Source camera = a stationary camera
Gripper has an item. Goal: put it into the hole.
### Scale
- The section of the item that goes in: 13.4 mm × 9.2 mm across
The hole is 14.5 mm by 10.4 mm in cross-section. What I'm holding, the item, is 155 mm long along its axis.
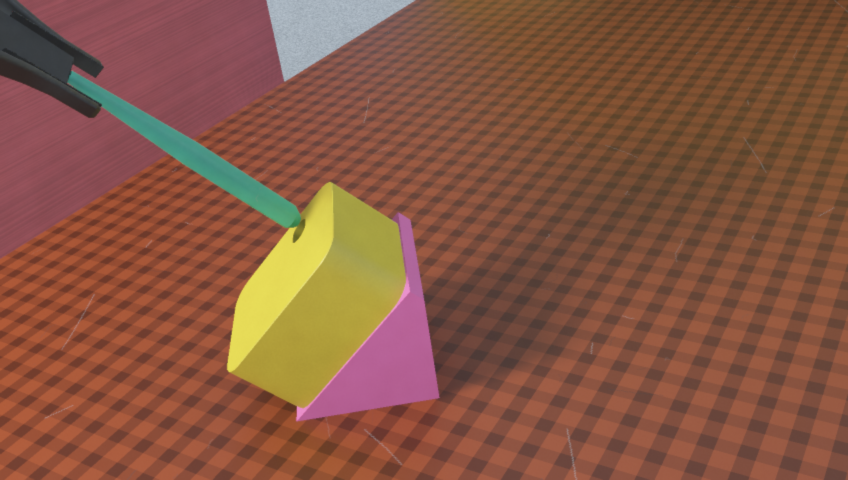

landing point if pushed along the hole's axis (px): [301, 223]
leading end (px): [296, 220]
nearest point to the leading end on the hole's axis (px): [294, 228]
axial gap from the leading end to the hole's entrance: 2.5 mm
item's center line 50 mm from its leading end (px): [205, 162]
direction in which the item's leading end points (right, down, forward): [0.71, 0.49, 0.50]
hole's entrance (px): [299, 230]
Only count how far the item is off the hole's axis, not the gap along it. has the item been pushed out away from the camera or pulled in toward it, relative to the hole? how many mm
pushed out away from the camera, 3.0 mm
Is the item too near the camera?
No
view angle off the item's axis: 67 deg
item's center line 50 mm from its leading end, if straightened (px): [200, 163]
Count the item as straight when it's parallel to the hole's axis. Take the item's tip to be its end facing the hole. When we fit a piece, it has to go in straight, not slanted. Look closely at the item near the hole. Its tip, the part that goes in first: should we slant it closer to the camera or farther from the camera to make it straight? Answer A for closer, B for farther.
A
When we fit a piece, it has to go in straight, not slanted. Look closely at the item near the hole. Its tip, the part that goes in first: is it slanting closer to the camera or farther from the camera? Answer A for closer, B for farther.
B
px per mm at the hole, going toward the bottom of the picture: 2.2
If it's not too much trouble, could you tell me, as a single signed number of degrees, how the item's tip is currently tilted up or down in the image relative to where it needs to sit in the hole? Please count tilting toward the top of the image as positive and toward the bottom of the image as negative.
-2°
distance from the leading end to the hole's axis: 4.5 mm
